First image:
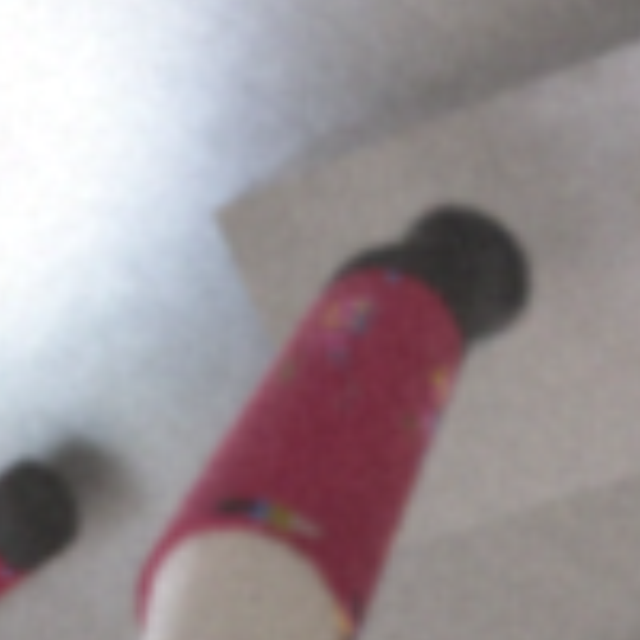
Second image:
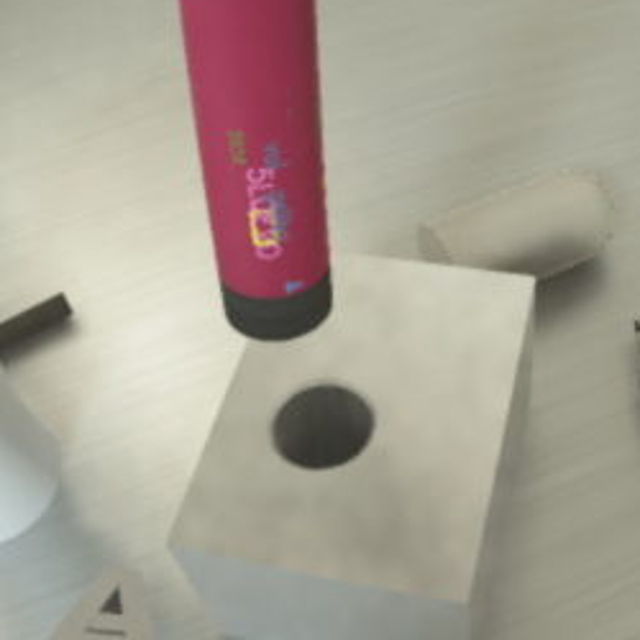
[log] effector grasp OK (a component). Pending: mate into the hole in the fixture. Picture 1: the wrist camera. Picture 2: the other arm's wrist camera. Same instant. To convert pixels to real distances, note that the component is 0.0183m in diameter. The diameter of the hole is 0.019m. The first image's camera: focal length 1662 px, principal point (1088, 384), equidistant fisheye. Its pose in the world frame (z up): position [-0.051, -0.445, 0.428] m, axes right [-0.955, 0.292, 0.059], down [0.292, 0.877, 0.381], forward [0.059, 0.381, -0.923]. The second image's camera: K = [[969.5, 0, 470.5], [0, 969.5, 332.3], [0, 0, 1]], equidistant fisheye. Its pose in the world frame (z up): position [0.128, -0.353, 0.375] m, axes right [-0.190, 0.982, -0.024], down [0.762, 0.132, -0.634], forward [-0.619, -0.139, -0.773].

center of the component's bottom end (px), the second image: (279, 307)
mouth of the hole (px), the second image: (321, 423)
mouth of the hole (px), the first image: (458, 278)
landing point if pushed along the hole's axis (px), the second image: (305, 405)
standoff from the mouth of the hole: 28 mm
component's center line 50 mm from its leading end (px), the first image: (297, 512)
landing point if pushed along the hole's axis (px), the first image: (467, 242)
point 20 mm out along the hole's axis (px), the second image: (304, 356)
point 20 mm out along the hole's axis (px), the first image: (411, 332)
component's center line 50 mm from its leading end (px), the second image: (250, 34)

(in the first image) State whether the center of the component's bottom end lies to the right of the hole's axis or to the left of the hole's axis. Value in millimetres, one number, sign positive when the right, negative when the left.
2

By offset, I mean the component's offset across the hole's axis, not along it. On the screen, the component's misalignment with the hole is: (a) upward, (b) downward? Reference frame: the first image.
(a) upward

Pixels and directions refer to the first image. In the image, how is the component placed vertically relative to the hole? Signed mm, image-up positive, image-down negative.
+5 mm

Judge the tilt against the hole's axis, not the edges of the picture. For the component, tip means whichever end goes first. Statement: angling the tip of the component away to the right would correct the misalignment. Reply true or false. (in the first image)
true
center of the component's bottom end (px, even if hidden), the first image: (398, 317)

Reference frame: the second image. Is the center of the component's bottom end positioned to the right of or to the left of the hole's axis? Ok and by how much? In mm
left, 2 mm

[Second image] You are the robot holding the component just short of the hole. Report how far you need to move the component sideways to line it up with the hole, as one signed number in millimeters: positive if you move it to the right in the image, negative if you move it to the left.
+2 mm

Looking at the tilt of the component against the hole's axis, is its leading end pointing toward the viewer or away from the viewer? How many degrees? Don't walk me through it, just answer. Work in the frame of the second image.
toward, 5 degrees

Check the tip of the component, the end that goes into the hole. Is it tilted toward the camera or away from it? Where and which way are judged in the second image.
Toward the camera
